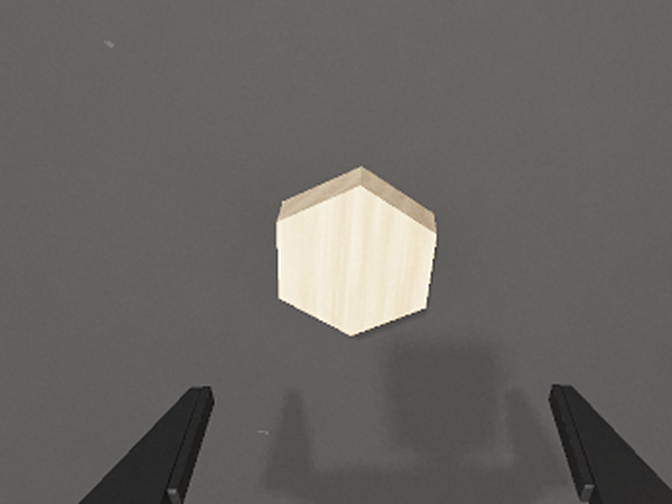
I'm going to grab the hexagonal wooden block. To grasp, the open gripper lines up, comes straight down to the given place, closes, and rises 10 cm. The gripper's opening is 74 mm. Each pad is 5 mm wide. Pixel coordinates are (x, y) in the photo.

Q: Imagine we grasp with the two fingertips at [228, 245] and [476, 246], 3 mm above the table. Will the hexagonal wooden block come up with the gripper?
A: Yes.
